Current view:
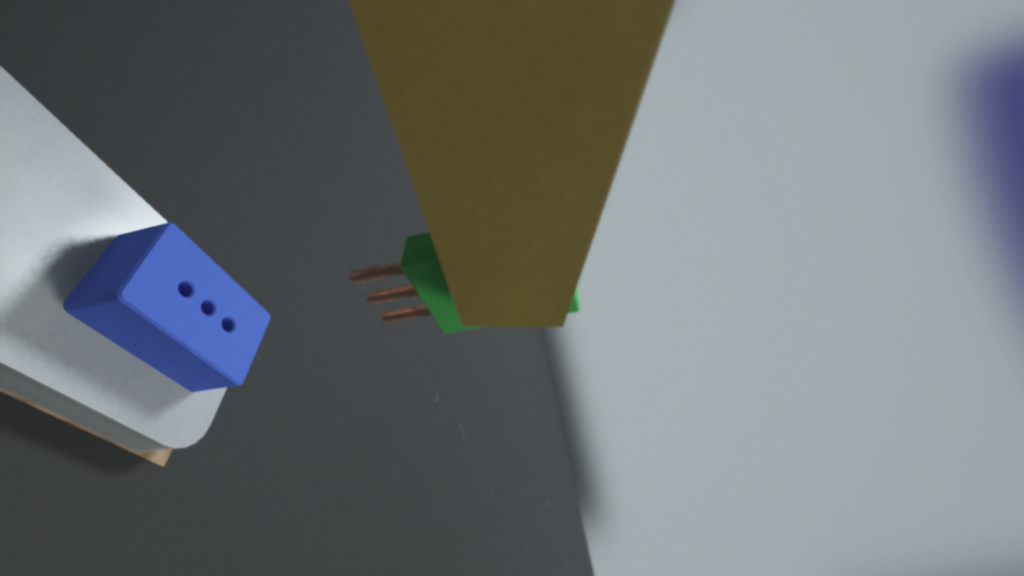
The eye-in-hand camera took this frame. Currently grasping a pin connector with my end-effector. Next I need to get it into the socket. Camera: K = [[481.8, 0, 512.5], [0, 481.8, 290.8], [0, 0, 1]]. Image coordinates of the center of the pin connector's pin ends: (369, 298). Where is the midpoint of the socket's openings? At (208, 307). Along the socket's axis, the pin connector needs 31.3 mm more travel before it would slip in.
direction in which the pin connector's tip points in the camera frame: [-0.96, 0.17, 0.21]
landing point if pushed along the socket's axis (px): (205, 329)
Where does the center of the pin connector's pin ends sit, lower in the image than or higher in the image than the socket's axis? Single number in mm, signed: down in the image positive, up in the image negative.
4
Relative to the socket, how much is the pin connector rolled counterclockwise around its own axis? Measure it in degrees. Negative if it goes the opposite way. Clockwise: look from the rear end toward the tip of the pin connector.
0
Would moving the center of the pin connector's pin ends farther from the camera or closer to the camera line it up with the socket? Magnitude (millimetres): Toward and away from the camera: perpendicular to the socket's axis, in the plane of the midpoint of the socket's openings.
farther, 2 mm
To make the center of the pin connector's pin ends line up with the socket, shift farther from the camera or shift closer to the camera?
farther
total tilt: 0 degrees
